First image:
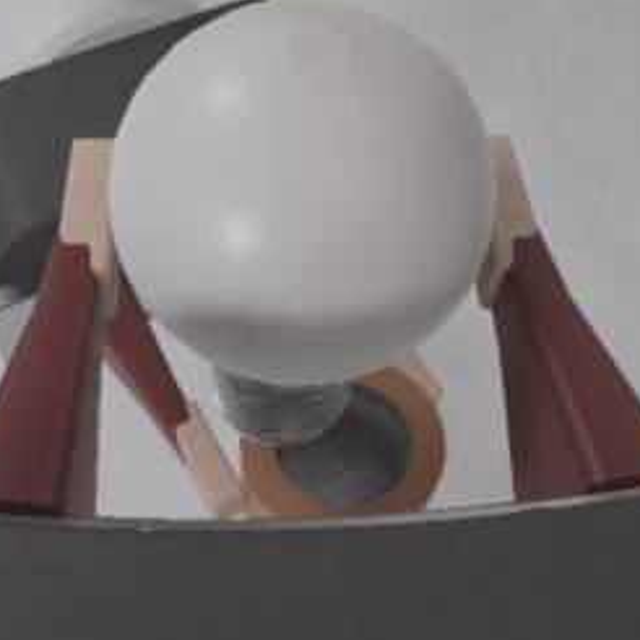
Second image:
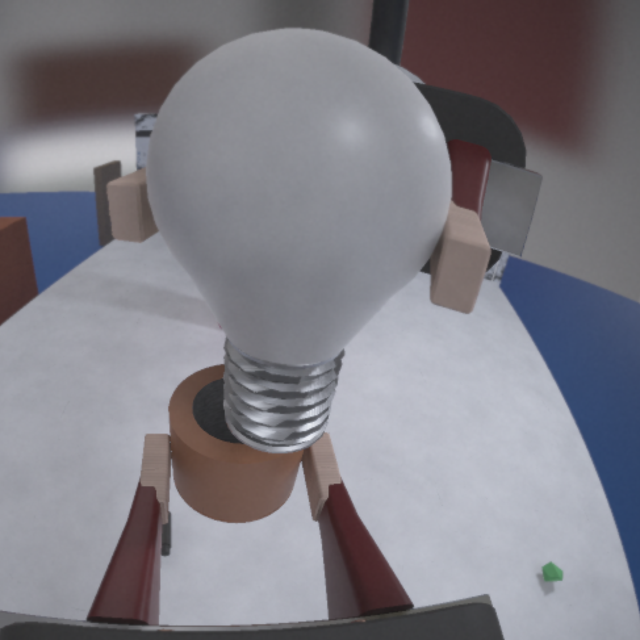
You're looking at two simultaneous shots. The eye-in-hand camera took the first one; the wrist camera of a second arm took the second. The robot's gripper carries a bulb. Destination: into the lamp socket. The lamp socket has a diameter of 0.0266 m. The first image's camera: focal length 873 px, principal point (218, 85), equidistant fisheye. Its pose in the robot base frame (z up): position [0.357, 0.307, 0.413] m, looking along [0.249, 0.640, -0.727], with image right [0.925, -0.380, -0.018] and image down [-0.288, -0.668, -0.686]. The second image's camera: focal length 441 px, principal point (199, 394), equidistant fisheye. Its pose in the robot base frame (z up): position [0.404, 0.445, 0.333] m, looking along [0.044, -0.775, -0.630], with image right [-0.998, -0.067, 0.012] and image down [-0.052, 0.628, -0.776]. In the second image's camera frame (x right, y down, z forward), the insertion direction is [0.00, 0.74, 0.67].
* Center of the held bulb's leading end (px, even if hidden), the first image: (280, 386)
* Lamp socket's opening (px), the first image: (343, 442)
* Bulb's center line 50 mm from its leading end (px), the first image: (299, 224)
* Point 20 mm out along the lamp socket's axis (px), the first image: (354, 397)
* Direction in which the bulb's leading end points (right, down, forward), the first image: [0.00, 0.73, 0.69]
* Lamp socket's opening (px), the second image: (240, 407)
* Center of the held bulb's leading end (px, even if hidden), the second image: (275, 416)
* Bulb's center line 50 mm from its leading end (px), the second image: (296, 214)
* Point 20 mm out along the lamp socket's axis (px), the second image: (245, 349)
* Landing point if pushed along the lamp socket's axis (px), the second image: (271, 441)
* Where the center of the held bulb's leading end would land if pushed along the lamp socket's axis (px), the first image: (278, 407)
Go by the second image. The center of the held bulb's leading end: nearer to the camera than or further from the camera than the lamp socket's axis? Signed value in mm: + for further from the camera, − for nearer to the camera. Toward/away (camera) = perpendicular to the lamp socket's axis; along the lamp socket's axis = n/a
-11.1
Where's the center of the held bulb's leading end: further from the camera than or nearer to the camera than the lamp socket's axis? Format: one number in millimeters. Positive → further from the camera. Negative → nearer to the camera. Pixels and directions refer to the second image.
-11.1
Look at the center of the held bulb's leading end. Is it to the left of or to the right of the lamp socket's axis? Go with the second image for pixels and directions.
Right
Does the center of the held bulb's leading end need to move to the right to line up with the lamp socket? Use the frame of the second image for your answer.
No
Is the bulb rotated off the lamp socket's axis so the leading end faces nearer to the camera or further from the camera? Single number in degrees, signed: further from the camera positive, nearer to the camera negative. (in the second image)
-0.3
